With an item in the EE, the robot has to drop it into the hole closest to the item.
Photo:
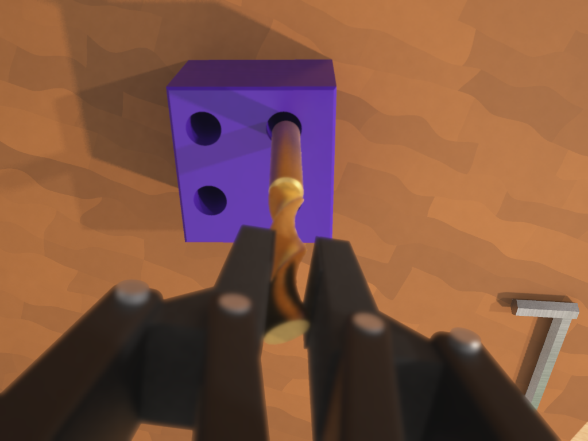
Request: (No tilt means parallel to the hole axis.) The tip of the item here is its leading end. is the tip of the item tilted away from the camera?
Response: no

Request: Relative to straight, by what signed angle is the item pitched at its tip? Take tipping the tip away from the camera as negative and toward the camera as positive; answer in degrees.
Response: +2°

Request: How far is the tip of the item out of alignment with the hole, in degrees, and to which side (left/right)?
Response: 2 degrees, left

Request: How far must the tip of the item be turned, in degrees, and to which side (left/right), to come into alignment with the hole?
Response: 2 degrees, right

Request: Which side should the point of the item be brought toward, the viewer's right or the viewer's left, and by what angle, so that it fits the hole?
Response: The viewer's right, 2°

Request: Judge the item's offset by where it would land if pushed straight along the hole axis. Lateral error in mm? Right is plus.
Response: 1 mm

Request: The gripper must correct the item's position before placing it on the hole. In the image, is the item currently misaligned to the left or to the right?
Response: To the right
